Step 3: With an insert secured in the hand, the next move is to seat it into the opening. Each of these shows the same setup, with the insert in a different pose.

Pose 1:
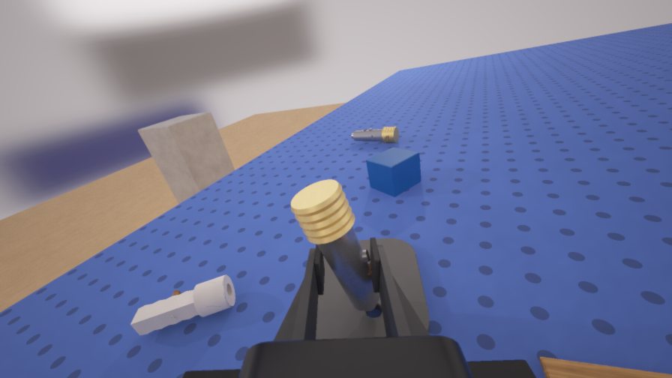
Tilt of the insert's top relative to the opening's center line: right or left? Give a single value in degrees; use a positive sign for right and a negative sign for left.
-10
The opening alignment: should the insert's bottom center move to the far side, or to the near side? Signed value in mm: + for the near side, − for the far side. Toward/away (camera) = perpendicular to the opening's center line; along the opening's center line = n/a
0.8
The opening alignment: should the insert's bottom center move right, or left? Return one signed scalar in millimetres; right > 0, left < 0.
1.6
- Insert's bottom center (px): (369, 305)
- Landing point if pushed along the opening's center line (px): (370, 309)

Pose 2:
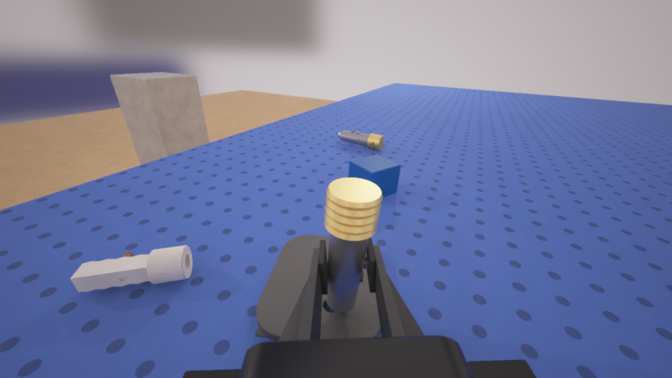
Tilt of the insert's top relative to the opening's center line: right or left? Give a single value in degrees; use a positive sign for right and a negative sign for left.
3
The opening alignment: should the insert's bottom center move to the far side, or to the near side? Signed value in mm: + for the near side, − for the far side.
-1.8
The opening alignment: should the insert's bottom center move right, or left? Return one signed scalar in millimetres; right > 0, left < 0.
-4.3
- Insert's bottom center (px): (339, 306)
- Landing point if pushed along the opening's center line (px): (339, 308)
